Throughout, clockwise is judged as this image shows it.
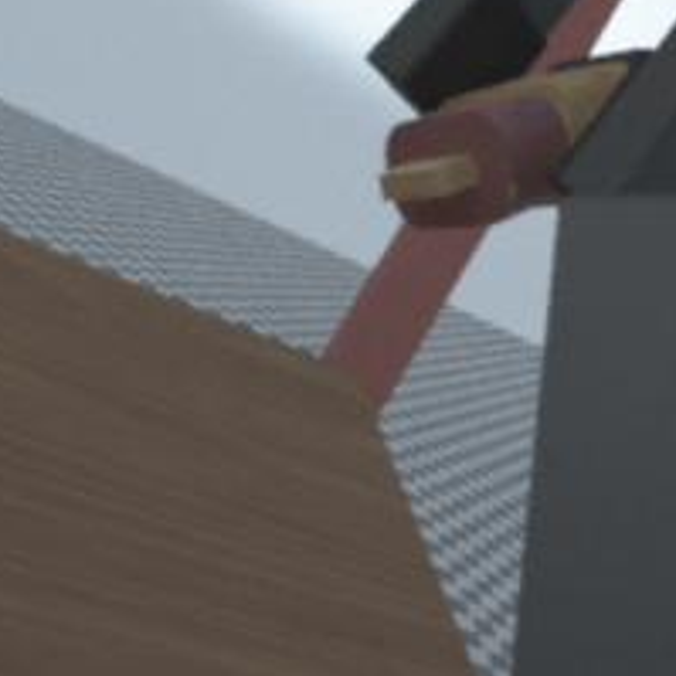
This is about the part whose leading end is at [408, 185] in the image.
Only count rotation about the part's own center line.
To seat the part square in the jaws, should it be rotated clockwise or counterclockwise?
Clockwise
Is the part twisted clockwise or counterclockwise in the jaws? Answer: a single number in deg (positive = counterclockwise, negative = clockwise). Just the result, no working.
31.6
